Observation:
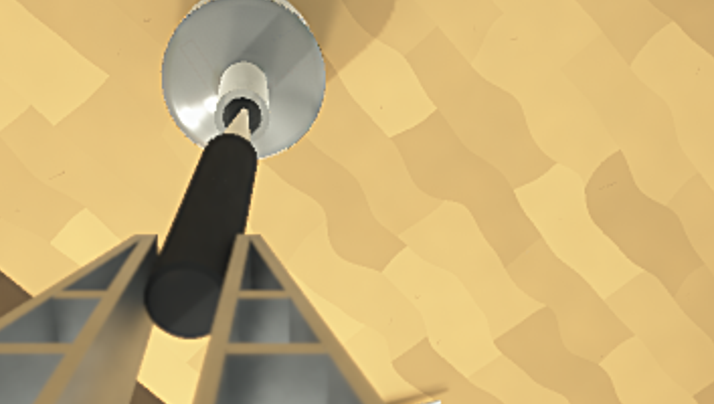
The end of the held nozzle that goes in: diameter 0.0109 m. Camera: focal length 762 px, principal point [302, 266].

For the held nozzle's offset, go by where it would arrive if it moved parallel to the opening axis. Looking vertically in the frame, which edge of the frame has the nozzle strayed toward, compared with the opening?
The top edge
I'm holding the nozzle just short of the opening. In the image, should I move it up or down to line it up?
down
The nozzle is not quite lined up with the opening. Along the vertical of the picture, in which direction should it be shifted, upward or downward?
Downward
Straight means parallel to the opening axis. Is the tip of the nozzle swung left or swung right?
It's swung right.
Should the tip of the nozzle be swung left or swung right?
It should be swung left.
